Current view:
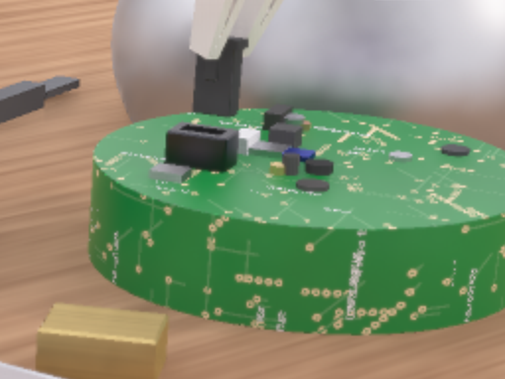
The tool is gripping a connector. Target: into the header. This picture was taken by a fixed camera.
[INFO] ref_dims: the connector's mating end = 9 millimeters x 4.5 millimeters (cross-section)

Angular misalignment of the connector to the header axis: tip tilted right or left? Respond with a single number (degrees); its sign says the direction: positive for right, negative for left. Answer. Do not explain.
0
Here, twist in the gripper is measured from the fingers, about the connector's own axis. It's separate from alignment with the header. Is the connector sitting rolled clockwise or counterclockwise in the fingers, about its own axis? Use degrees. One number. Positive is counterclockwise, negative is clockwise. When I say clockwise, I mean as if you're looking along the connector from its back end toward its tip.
+11
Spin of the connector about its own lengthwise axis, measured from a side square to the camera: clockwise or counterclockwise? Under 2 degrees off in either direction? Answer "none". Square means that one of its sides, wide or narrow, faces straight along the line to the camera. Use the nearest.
clockwise
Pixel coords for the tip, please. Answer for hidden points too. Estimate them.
[214, 114]
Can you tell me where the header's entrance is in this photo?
[203, 129]
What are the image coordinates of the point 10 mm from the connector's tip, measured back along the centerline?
[218, 67]
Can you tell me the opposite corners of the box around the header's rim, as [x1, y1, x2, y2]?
[178, 124, 228, 135]
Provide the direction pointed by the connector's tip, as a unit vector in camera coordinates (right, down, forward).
[-0.04, 0.95, 0.31]
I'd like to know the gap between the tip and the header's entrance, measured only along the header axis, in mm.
3.8 mm
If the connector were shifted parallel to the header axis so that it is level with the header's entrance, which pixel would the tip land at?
[213, 131]
